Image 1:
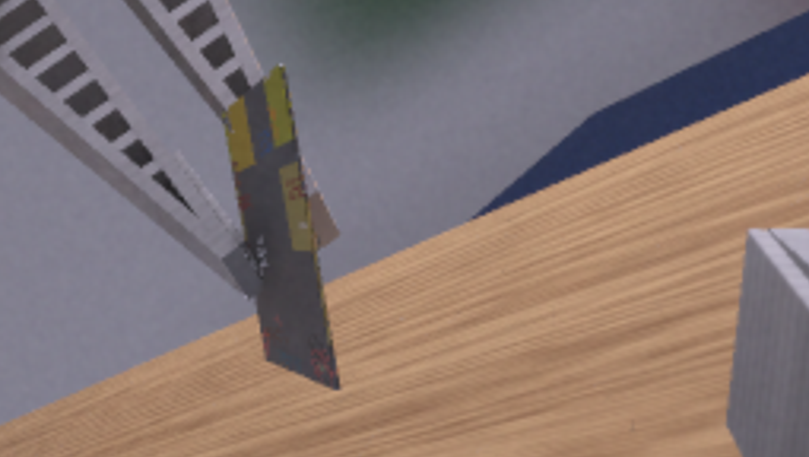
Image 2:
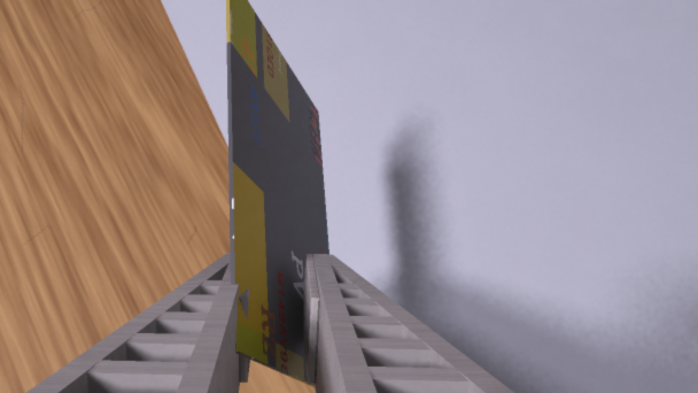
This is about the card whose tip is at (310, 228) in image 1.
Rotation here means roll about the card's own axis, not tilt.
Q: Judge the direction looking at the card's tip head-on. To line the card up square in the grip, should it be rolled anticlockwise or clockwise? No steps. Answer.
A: anticlockwise
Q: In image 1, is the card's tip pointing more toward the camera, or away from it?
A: toward
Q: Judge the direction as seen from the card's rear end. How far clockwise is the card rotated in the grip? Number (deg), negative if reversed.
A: -25.3
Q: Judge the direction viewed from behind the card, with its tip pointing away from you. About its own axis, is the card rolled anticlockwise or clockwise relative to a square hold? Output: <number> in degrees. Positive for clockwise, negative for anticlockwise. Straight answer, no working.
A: -25.3
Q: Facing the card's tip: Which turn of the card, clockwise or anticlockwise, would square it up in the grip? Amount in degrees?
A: 25.3 deg anticlockwise
